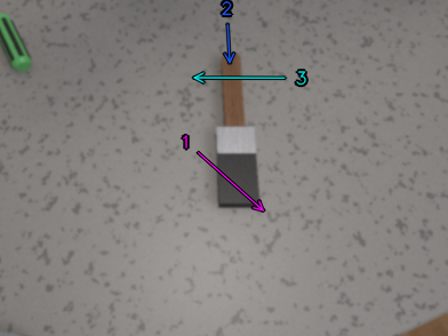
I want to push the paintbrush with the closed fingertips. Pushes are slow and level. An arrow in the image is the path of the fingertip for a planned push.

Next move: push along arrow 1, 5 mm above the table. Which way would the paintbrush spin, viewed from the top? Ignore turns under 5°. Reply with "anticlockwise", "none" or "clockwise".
anticlockwise
